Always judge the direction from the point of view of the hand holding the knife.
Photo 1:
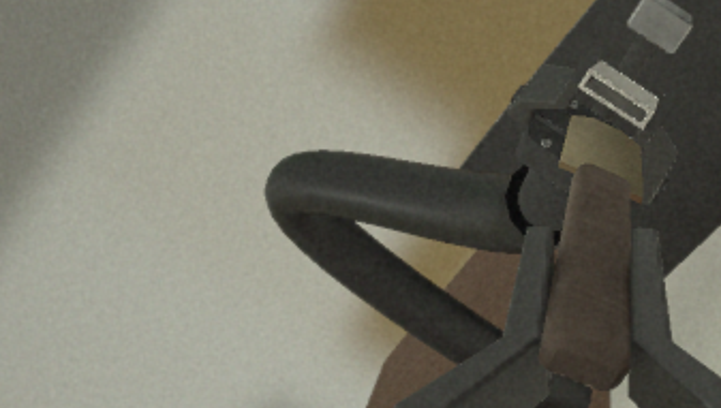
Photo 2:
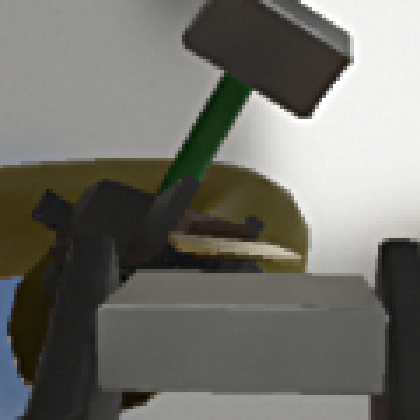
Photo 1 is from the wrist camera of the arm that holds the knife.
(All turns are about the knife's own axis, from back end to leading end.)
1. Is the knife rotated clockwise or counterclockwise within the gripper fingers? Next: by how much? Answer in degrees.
Clockwise, 25°
